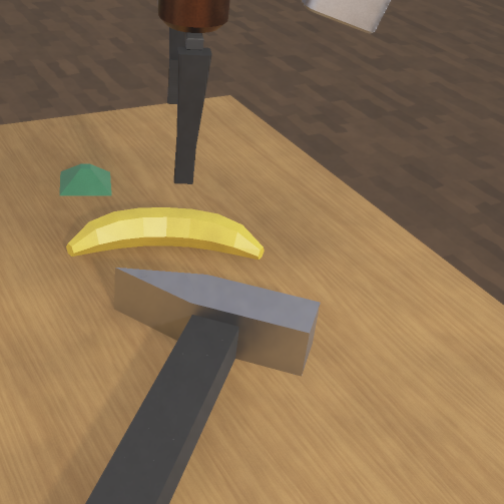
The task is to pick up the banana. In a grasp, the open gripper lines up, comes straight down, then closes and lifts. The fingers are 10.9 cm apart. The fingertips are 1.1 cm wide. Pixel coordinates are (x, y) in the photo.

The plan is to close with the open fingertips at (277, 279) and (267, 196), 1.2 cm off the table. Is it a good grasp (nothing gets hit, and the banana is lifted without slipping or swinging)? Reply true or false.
false
